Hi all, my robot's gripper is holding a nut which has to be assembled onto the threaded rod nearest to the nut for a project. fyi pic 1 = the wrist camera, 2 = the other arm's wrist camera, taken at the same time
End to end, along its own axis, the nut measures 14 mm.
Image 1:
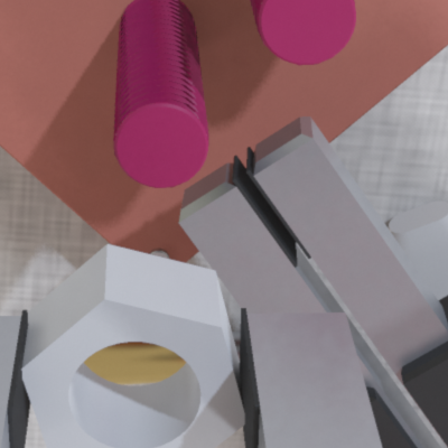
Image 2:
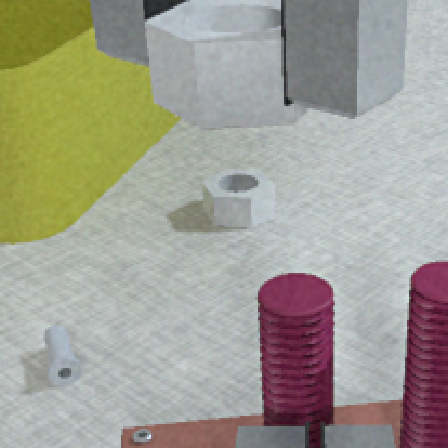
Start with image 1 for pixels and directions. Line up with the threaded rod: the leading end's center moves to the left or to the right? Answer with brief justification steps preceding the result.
Leading end at [135, 335], threaded rod at [161, 147]
Gap along the axis ≈ 41.7 mm
Pushed straight on, it lands at [136, 192]
Its miss has a component of 26.1 px to the left
Scale that way ≈ 6.08 px/mm
Offset = 26.1 / 6.08 = 4.3 mm
So: Right
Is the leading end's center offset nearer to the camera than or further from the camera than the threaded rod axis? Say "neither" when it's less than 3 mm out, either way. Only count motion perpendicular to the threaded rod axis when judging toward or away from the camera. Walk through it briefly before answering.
Image 1: leading end at [135, 335], threaded rod at [161, 147]
Image 2: leading end at [242, 99], threaded rod at [295, 291]
Let g be the gap along the axis, d the offset away from image 1's camera, and s the offset to the right in image 1
s ≈ -4.3 mm
In image 1 it looks 25.2 mm out along the axis: 0.43 g + 0.9 d + 0.02 s = 25.2
In image 2 it looks 32.9 mm out along the axis: 0.84 g - 0.43 d - 0.33 s = 32.9
Solving: g = 41.7 mm, d = 8.2 mm
So: Further
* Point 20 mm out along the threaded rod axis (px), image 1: [163, 205]
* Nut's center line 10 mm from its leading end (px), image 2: [239, 40]
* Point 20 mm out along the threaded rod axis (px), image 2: [293, 202]
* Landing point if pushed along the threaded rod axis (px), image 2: [253, 303]
